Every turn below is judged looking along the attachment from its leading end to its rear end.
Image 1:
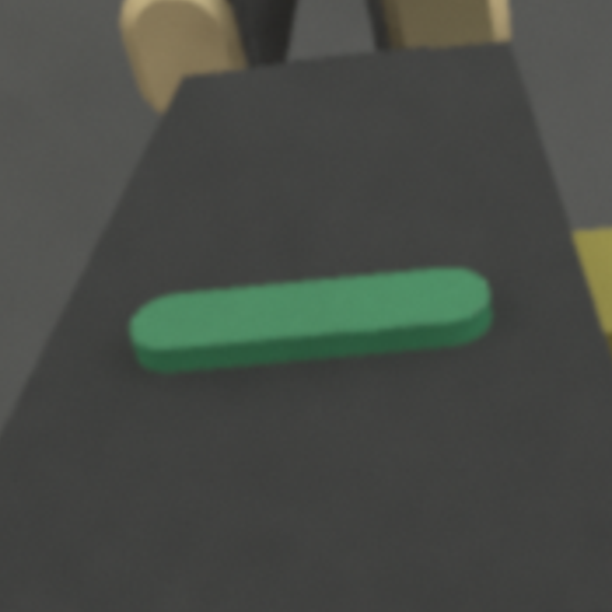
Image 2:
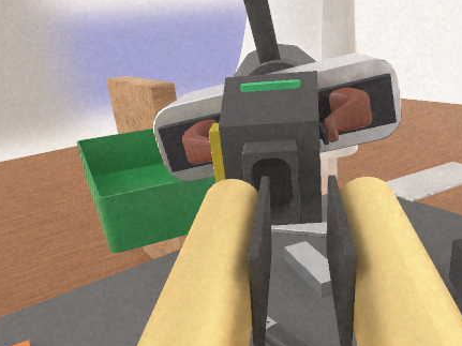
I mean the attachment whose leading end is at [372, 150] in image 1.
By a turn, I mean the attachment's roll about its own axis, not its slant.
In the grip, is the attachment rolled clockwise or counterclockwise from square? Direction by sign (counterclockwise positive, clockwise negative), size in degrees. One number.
-8.9
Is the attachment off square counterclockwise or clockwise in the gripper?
clockwise
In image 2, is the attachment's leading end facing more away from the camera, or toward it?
toward
